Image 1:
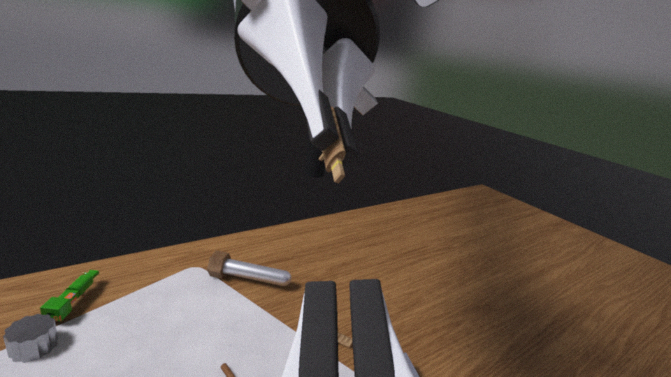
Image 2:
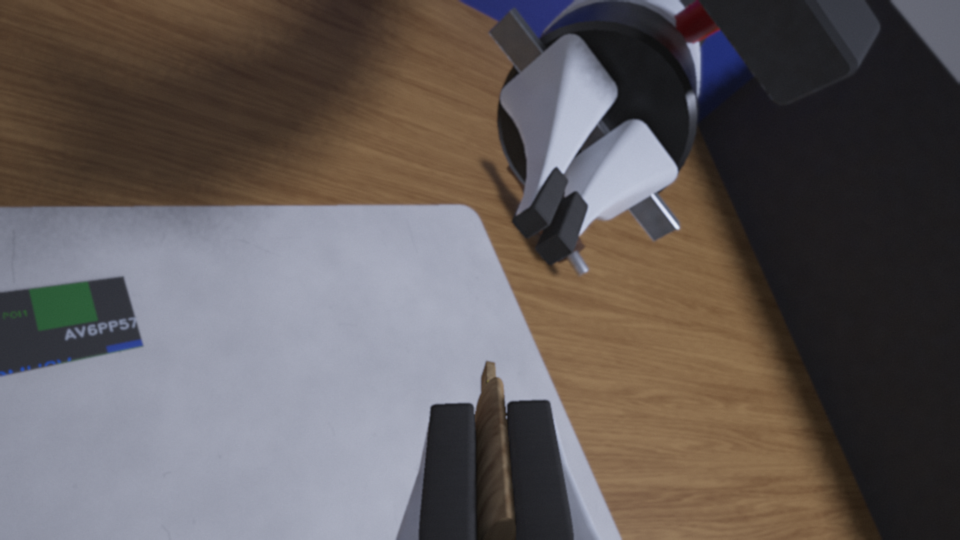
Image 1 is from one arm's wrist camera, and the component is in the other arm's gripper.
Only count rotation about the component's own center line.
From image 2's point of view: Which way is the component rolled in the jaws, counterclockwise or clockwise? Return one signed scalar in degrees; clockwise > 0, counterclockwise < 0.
17
